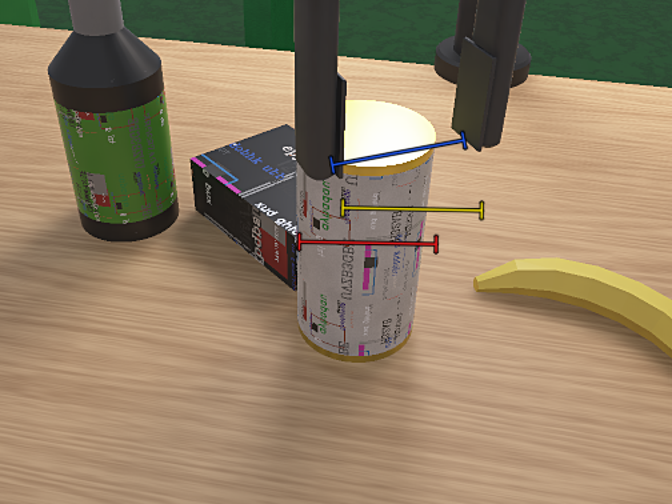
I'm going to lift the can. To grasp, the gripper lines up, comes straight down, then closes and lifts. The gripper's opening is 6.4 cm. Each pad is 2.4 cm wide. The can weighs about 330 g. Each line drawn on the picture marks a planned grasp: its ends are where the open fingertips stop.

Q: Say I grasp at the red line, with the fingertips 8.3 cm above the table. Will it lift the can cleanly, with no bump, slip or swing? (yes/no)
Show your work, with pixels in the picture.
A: Open fingertips: (299, 241) and (436, 244)
Way in: clear.
The fingers overlap it by 3.9 cm from their tips.
They meet a corner or a slope.
That's too steep for friction to hold.
Answer: no
